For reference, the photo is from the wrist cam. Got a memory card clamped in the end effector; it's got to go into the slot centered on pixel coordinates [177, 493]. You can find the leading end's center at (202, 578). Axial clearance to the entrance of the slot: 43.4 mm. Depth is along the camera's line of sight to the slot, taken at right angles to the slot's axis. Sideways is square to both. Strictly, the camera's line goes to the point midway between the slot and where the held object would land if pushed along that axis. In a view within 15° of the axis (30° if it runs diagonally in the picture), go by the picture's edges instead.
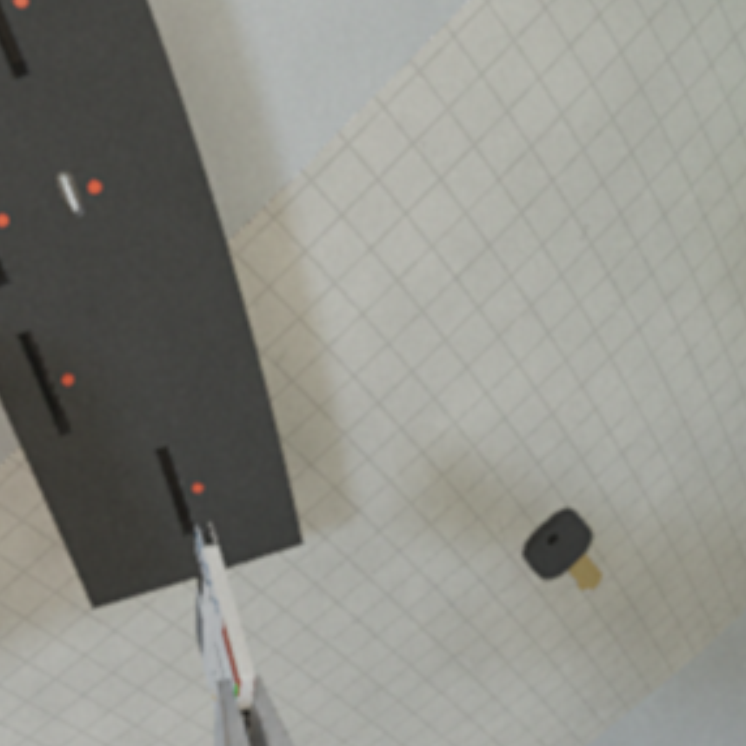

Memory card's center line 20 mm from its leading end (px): (226, 670)
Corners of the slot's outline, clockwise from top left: (156, 450), (167, 447), (196, 533), (185, 537)
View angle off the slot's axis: 39 degrees
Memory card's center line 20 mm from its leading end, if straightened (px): (225, 669)
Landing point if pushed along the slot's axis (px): (161, 430)
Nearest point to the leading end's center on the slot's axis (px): (217, 644)
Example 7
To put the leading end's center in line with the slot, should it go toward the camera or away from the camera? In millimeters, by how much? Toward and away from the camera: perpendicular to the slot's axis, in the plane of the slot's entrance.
Away, 16.5 mm
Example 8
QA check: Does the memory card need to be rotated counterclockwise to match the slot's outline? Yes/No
Yes
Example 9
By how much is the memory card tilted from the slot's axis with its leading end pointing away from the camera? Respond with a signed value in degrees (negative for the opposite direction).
-1
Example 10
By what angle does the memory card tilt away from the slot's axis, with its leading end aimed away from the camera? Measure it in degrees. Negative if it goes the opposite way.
-1
